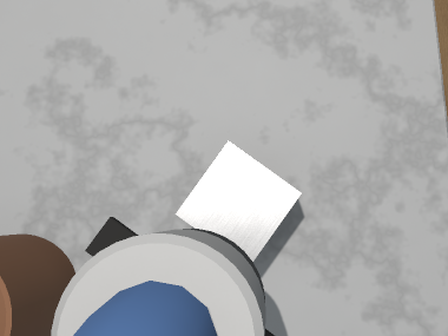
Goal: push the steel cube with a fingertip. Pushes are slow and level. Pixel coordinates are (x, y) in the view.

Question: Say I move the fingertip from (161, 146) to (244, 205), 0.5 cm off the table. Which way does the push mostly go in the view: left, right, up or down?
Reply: right

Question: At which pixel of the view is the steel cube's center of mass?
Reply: (241, 204)

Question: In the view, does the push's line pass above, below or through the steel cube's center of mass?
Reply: Through it

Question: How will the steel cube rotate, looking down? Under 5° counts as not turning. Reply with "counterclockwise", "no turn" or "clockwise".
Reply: no turn
